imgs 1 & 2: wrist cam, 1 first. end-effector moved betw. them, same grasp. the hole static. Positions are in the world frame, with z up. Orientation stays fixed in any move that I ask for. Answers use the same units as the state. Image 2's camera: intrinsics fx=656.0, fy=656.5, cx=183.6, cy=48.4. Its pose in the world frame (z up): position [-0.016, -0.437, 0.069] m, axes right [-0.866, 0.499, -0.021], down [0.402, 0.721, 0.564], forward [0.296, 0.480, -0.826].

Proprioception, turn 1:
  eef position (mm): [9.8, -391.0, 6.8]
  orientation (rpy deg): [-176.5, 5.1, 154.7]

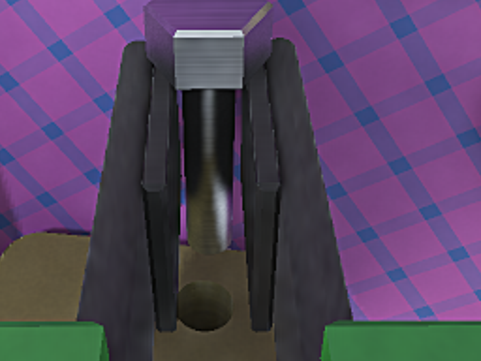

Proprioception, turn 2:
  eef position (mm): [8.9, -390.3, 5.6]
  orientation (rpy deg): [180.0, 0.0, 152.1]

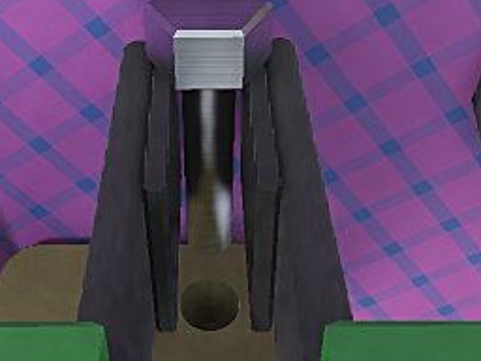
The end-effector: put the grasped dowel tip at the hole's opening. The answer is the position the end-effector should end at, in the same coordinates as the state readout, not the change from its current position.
[12.9, -383.0, 9.8]

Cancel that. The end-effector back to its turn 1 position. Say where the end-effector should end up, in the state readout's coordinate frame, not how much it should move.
[9.8, -391.0, 6.8]
